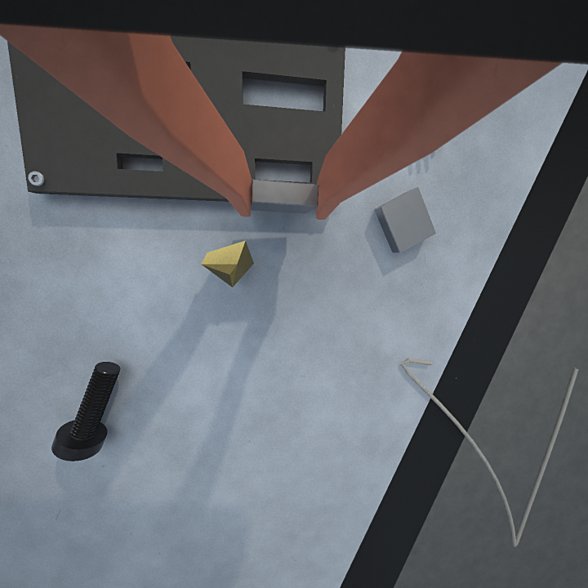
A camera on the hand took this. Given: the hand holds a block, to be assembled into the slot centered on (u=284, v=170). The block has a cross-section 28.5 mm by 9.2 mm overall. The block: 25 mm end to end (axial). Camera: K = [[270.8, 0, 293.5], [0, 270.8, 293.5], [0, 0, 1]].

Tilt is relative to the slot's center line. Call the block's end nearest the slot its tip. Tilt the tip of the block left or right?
Right

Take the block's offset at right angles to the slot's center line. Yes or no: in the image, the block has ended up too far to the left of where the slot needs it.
Yes

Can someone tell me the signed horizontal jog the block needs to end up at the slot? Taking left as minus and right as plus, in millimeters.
+3 mm

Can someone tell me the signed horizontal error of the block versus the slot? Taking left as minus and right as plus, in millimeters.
-3 mm

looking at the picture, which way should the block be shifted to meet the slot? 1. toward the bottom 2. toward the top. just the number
2
